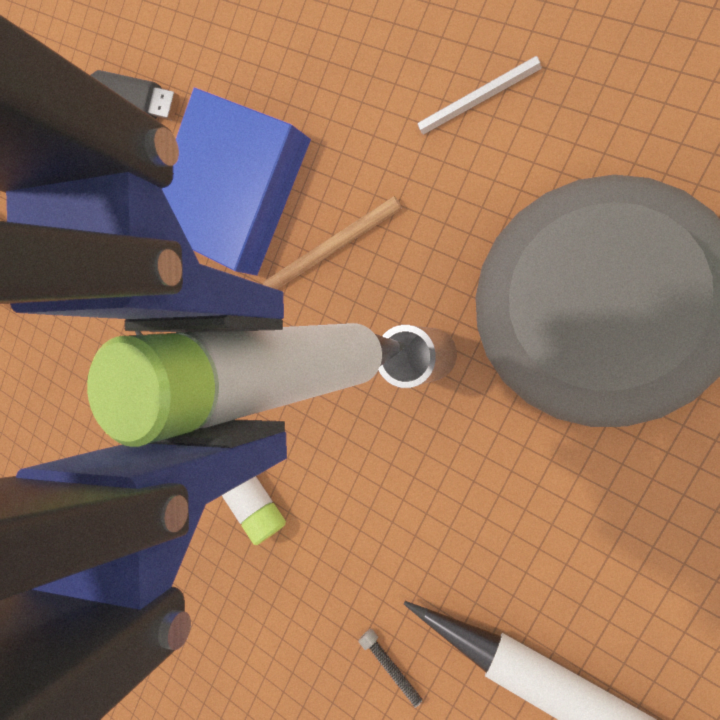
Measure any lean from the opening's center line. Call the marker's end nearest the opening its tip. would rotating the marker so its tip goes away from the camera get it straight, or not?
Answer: yes

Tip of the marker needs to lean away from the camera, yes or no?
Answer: Yes

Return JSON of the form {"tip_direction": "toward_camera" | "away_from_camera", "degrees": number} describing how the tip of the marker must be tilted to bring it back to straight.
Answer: {"tip_direction": "away_from_camera", "degrees": 4.4}

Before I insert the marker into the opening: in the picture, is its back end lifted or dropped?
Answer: Dropped

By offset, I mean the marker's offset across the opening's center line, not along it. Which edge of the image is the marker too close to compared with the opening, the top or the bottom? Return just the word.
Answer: top

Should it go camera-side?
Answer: No.

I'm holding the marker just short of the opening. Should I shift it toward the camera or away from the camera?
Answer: I should shift it away from the camera.

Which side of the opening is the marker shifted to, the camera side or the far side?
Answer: The camera side, 1.5 mm.
